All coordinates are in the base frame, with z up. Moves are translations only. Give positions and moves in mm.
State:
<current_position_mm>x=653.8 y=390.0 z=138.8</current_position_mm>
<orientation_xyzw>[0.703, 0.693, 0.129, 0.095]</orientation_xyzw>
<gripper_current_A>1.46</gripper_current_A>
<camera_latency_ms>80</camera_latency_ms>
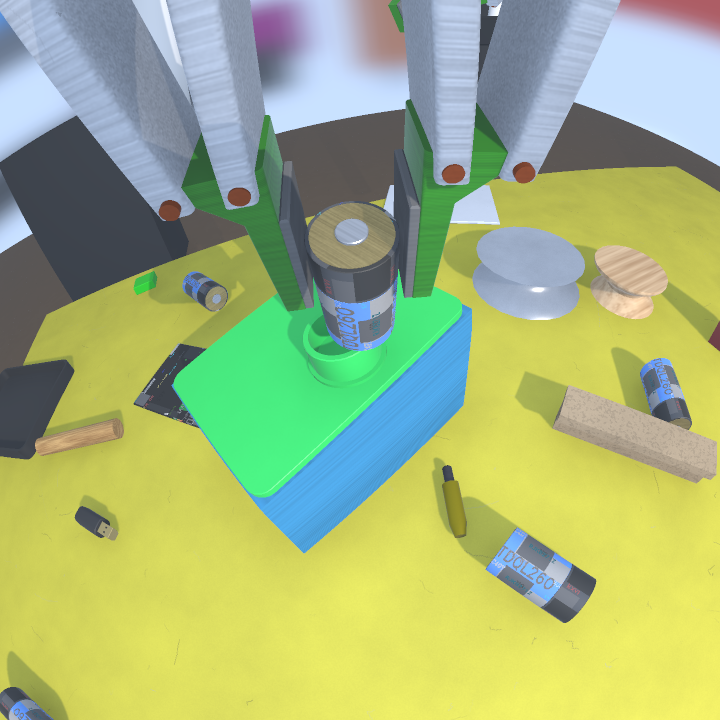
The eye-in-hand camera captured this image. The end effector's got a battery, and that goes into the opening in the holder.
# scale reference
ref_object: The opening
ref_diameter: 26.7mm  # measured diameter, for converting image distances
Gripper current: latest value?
1.46 A
